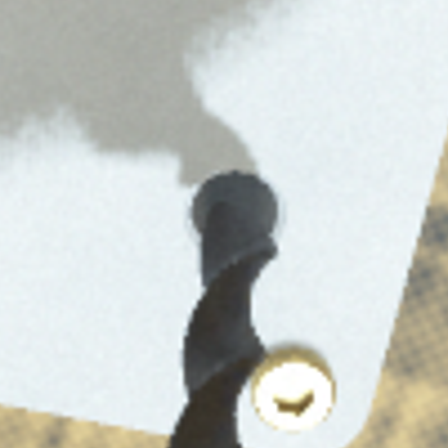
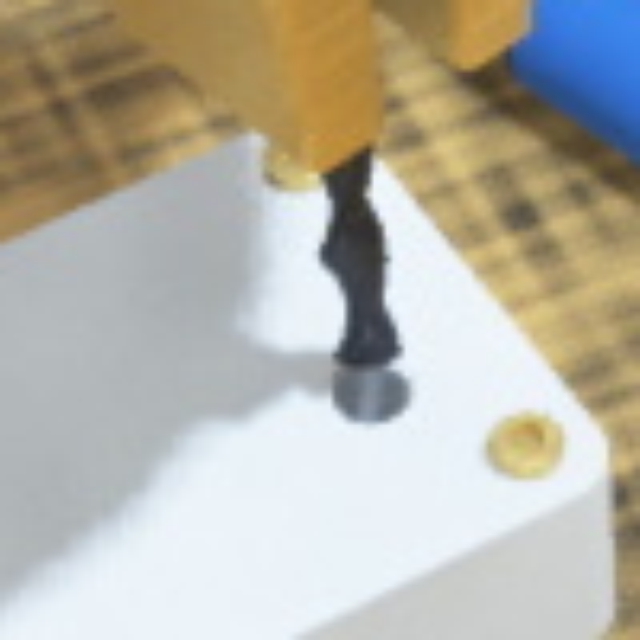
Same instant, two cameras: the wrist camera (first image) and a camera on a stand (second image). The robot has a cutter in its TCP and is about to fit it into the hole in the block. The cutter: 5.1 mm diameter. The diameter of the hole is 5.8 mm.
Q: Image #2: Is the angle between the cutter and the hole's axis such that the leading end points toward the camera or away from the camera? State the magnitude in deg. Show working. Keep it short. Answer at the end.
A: Leading end at (367, 355)
20 mm back along its center line: (343, 194)
If it were straight, that would be at (348, 169)
The difference has a component of 22.8 px toward the camera
At about 10.38 px/mm, that's 22.8 / 10.38 = 2.2 mm
Its tail end leans asin(2.2 / 20) = 6° that way, so its leading end points away from the camera
Answer: Away, 6°
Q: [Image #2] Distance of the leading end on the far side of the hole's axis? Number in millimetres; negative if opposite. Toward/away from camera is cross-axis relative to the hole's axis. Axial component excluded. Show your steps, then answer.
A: Image #2: leading end at (367, 355), hole at (371, 389)
Image #1: leading end at (242, 228), hole at (234, 214)
Let g be the gap along the axis, d the offset away from image #2's camera, and s the offset to the right in image #2
s ≈ 0.0 mm
In image #2 it looks 2.5 mm out along the axis: 0.65 g + 0.76 d = 2.5
In image #1 it looks 0.9 mm out along the axis: 0.41 g - 0.69 d + 0.59 s = 0.9
Solving: g = 3.2 mm, d = 0.6 mm
Answer: 0.6
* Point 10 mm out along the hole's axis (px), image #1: (238, 280)
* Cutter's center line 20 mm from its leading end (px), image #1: (219, 392)
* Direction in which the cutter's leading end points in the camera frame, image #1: [0.09, -0.53, 0.84]
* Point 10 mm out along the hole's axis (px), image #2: (361, 300)
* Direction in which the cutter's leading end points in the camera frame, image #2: [0.01, 0.60, 0.80]
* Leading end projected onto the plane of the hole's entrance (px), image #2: (370, 383)
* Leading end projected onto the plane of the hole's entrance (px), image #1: (241, 208)
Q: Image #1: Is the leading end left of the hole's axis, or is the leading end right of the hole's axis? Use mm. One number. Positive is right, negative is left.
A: 0.4
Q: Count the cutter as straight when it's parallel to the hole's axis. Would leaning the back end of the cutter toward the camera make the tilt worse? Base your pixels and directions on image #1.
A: No
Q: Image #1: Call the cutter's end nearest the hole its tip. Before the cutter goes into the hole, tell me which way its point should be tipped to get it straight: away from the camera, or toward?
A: Away
